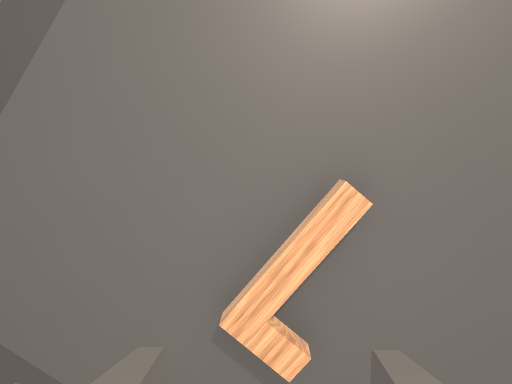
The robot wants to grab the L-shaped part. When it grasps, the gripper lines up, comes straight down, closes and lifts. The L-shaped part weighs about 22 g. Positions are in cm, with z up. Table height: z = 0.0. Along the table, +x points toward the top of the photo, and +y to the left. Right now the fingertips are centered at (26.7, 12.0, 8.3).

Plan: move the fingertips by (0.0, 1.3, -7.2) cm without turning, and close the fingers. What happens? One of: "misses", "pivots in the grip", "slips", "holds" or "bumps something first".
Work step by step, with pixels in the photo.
Open fingertips: (182, 284) and (305, 285)
Their height above the table: 1.2 cm
Way in: a finger hits the L-shaped part at (306, 275).
Answer: bumps something first

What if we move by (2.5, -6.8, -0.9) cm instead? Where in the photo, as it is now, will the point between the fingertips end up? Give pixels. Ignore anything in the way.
(469, 290)

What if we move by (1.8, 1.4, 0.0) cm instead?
(223, 319)

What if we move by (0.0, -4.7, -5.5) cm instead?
(363, 300)

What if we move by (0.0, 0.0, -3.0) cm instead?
(267, 324)

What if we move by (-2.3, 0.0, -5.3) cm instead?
(266, 346)

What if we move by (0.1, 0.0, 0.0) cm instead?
(267, 369)
